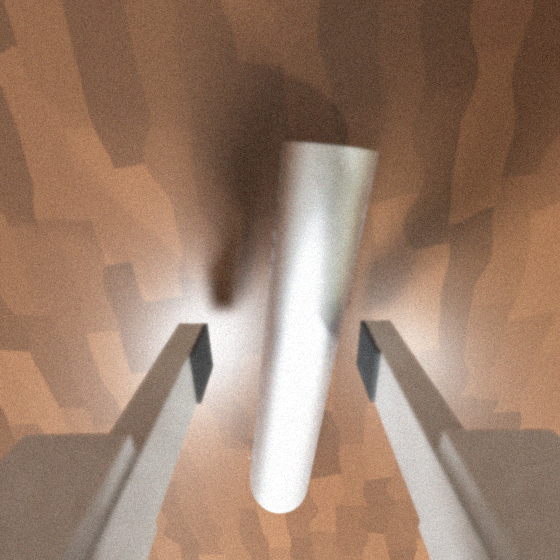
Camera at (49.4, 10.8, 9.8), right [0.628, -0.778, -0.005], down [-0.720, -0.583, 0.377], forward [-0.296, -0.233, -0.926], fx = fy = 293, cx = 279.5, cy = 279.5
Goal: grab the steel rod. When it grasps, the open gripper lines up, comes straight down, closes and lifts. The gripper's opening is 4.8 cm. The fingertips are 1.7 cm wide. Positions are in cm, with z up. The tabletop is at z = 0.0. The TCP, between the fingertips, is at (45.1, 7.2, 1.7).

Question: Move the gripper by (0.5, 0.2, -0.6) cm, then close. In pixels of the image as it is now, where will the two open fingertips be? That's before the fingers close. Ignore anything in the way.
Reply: (217, 321) and (359, 319)

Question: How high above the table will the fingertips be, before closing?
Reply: 1.1 cm

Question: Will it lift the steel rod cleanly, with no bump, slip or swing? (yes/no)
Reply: yes
